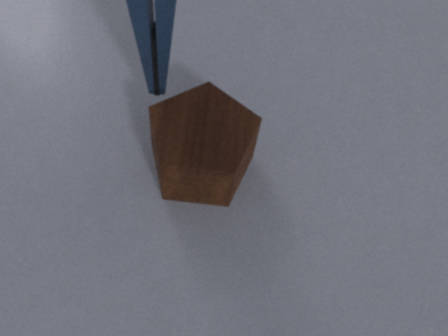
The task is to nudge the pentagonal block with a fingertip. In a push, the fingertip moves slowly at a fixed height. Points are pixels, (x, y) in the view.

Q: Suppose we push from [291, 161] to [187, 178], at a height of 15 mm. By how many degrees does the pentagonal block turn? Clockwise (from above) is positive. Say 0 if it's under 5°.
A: 40
